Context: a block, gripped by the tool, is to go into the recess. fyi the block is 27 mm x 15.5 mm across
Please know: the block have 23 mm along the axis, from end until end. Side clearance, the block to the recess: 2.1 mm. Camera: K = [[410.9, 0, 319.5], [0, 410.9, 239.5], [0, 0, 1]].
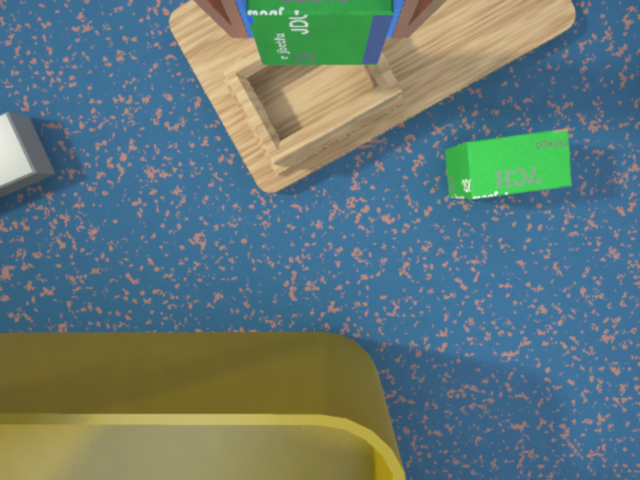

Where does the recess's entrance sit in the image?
x=311, y=79
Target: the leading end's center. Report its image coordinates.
x=319, y=33
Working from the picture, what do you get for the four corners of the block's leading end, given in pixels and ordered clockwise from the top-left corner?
x=264, y=2, x=375, y=2, x=375, y=64, x=264, y=64
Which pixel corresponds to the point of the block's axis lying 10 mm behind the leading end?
x=319, y=9
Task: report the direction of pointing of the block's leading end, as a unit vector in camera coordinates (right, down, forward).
[0.00, 0.00, 1.00]
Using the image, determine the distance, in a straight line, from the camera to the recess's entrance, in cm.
12.1 cm
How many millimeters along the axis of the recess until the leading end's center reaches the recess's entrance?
Hard to tell from nearly end-on: roughly 6 to 19 mm. A side view would settle it.
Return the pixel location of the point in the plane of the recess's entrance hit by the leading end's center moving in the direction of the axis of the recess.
x=321, y=54
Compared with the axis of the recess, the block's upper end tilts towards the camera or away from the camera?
Away
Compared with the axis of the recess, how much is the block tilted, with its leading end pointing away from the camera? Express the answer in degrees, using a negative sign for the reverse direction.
-7
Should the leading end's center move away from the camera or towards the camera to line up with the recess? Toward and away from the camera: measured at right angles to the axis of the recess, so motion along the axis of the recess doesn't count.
Towards
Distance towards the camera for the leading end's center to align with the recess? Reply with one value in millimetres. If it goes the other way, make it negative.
6.4
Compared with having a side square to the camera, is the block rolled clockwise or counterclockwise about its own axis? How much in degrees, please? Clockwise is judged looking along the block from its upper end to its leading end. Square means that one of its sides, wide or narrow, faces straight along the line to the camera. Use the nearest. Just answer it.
0°
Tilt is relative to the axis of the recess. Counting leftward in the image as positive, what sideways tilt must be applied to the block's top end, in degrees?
2°
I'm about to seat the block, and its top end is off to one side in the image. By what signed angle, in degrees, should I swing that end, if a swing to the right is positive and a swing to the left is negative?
-2°
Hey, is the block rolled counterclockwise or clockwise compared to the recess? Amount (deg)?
Clockwise, 29°
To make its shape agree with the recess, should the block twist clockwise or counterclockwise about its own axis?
Counterclockwise
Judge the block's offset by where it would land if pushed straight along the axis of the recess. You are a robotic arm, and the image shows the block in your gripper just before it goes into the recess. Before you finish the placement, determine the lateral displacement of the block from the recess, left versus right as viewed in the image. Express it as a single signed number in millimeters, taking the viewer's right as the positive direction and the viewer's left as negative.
+3.3 mm
